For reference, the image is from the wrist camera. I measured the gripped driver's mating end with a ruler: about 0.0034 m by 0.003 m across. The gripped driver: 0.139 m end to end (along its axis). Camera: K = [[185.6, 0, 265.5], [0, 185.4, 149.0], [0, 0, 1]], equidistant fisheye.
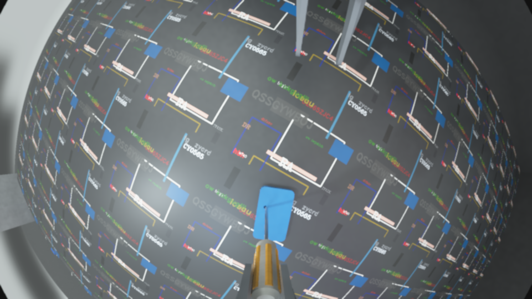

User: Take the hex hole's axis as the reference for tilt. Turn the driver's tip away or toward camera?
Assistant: away
